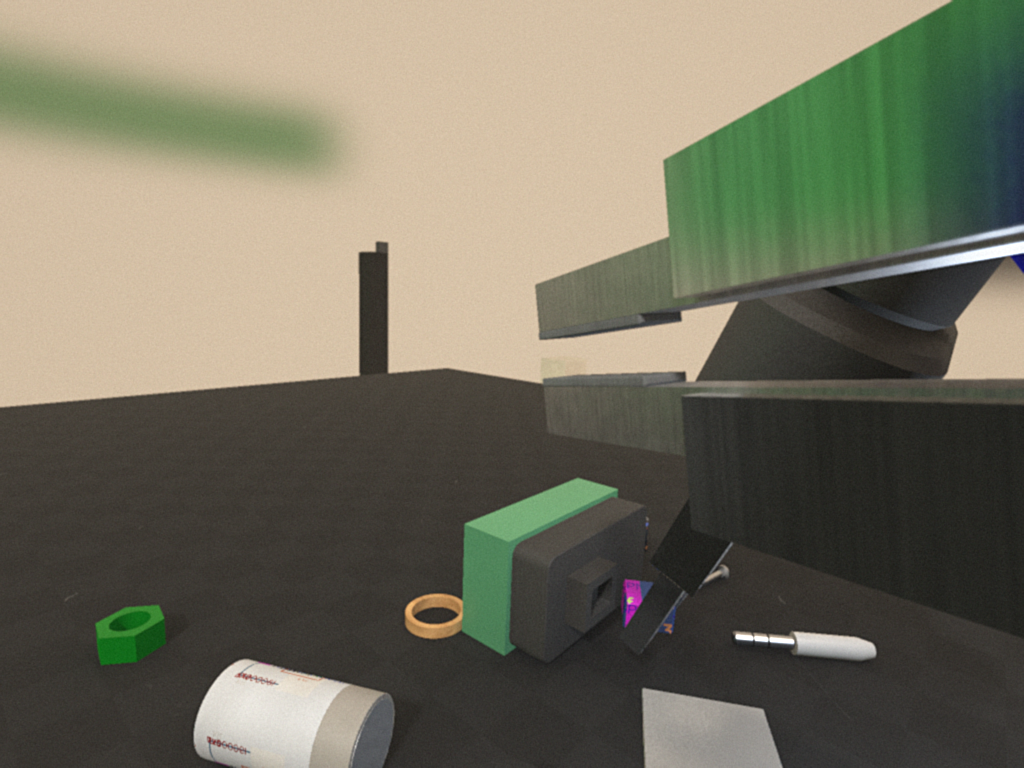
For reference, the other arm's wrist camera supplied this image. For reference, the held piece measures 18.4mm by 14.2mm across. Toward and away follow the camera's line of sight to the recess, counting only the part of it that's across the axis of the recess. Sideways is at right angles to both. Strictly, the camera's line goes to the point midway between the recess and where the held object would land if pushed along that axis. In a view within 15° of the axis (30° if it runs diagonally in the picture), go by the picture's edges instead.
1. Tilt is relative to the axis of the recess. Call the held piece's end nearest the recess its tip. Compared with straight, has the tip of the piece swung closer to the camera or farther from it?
closer
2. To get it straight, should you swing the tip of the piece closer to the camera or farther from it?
farther
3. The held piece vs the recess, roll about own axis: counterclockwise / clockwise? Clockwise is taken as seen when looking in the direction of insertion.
Counterclockwise
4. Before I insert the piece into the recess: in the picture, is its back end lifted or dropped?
Lifted
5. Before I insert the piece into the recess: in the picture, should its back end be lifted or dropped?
Dropped
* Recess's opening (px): (601, 597)
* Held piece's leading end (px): (623, 603)
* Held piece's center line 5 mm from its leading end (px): (633, 604)
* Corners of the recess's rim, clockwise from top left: (592, 590), (612, 576), (610, 603), (590, 619)
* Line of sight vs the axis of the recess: 65.1 deg
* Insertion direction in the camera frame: [-0.76, -0.13, 0.63]
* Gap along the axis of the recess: 11.0 mm
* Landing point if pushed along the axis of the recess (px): (603, 594)
